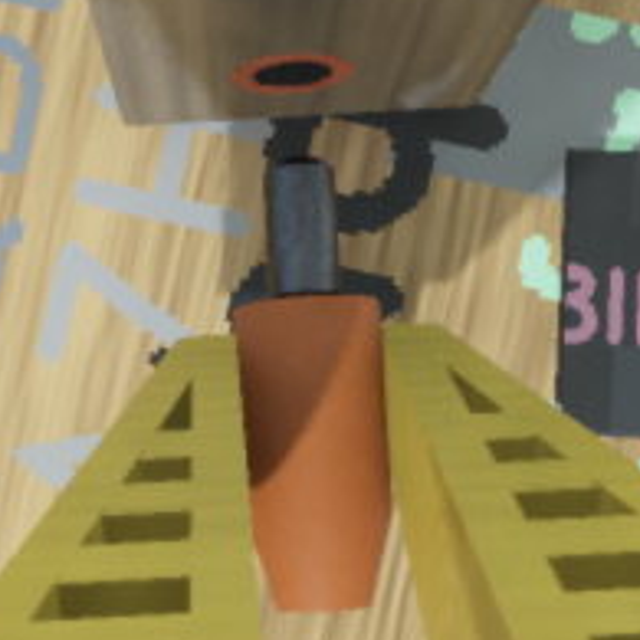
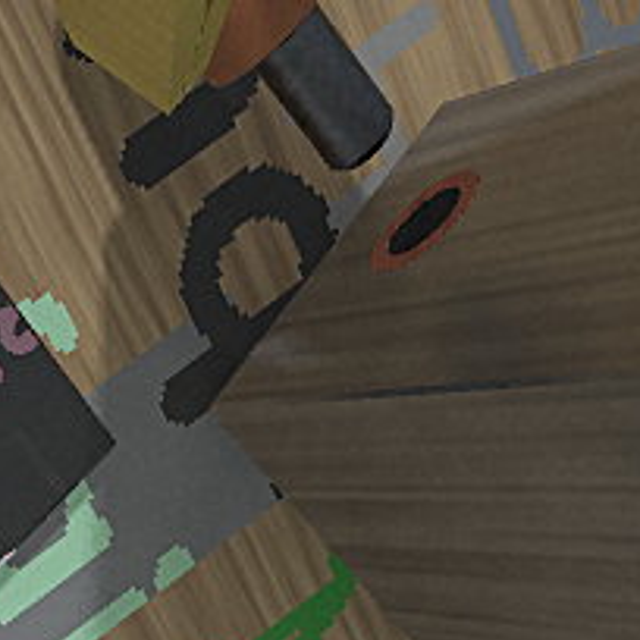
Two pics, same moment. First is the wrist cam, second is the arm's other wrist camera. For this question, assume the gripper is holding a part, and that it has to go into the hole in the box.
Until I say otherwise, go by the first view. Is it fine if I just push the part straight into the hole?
Yes. It's lined up and straight, so slide it straight in.
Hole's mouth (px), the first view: x=292, y=73
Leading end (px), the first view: x=297, y=162
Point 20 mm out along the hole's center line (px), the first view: x=308, y=336
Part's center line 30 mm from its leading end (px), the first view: x=321, y=558
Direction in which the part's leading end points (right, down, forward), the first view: [-0.06, -1.00, 0.04]
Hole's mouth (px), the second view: x=423, y=221
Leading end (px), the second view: x=368, y=148
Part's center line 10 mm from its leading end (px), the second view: x=282, y=32
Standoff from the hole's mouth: 6.8 mm
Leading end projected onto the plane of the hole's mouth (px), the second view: x=422, y=222
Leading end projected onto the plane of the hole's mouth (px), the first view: x=292, y=74
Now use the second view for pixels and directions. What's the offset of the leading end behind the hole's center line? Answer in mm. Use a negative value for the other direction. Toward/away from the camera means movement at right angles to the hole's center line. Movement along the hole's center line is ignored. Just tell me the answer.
0.1
